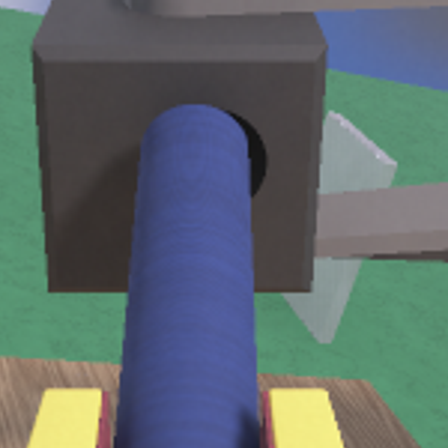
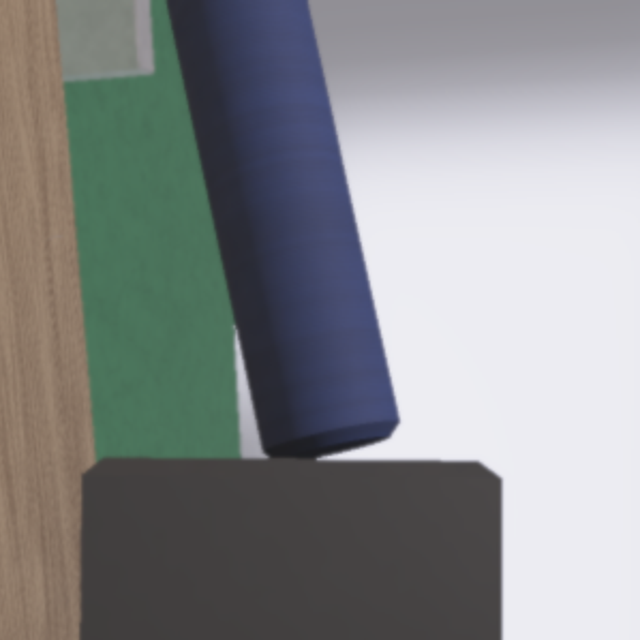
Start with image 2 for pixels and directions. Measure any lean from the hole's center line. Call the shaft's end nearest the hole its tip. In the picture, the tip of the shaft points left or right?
right
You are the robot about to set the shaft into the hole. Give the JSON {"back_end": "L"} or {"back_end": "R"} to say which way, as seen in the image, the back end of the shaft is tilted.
{"back_end": "L"}
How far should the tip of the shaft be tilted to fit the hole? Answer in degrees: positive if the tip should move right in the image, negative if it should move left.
-12°
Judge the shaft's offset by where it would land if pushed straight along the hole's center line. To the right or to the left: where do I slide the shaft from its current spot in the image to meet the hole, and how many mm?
To the left, 3.2 mm
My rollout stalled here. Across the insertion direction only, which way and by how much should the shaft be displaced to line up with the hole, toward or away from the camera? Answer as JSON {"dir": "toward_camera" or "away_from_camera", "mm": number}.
{"dir": "toward_camera", "mm": 2.9}
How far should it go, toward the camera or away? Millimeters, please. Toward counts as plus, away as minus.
+2.9 mm
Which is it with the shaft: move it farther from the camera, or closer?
Move it closer to the camera, 2.9 mm.
